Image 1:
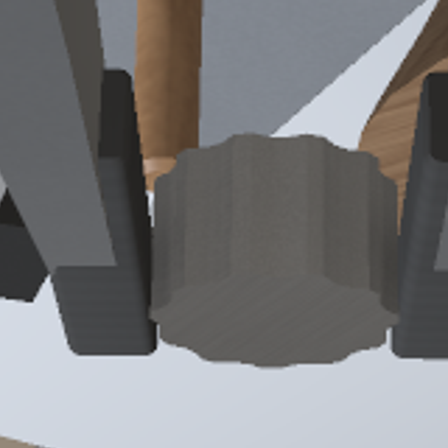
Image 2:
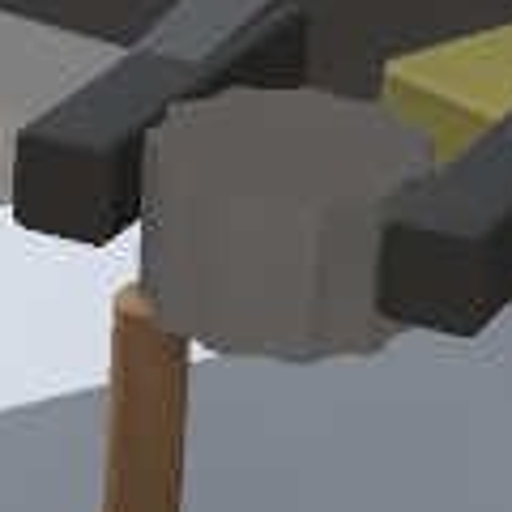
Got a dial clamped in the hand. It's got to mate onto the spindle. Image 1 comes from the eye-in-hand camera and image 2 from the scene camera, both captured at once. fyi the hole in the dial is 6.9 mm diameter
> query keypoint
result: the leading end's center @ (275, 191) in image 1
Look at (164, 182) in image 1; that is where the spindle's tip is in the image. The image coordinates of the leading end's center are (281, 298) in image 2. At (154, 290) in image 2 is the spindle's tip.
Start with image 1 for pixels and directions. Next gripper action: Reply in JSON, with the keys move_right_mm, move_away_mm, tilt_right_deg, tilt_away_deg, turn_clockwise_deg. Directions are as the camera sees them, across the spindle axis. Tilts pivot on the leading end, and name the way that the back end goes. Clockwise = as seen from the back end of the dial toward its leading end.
{"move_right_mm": -10.9, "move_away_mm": 1.6, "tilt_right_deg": 0, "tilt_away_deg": -1, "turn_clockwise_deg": 0}

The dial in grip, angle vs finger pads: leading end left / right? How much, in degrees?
0.2 deg left
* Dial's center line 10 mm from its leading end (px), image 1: (274, 286)
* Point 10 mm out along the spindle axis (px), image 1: (160, 275)
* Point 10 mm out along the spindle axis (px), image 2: (160, 179)
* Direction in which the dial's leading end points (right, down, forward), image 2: [-0.08, 0.91, 0.42]
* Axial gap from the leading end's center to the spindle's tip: 1.5 mm
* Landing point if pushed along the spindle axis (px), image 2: (280, 315)
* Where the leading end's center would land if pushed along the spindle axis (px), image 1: (275, 177)
